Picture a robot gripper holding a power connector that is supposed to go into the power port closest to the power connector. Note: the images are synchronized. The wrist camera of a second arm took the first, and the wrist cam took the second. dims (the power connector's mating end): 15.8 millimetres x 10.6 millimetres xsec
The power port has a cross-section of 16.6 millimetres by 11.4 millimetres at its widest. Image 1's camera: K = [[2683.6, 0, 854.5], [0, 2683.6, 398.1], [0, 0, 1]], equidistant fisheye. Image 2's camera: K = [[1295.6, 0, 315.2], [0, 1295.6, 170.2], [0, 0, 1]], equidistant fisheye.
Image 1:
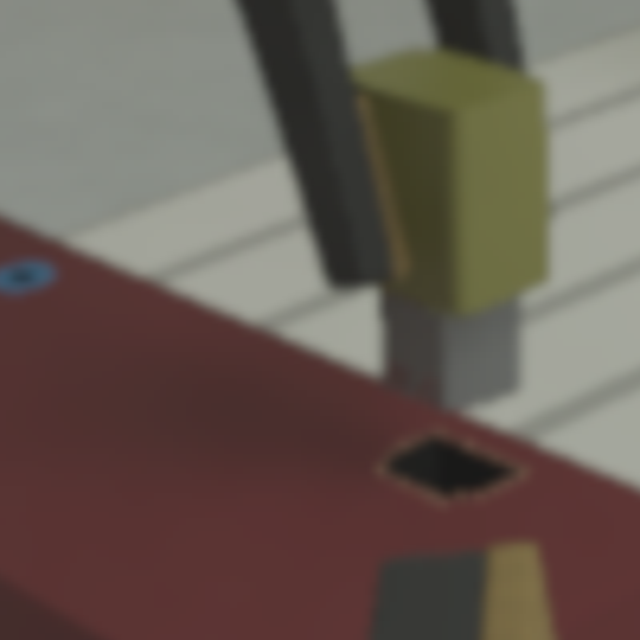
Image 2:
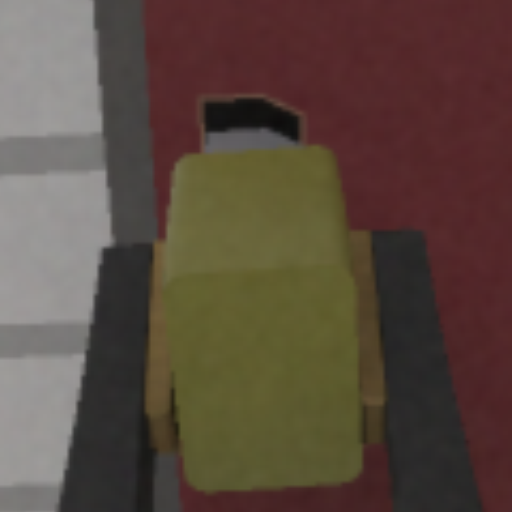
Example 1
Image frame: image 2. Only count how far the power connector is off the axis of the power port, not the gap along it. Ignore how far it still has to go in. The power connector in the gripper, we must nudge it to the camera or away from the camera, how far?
Away from the camera, 1 mm.
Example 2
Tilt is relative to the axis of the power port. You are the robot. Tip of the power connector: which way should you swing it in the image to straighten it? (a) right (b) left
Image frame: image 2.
b
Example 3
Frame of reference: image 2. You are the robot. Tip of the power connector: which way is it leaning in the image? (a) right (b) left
a
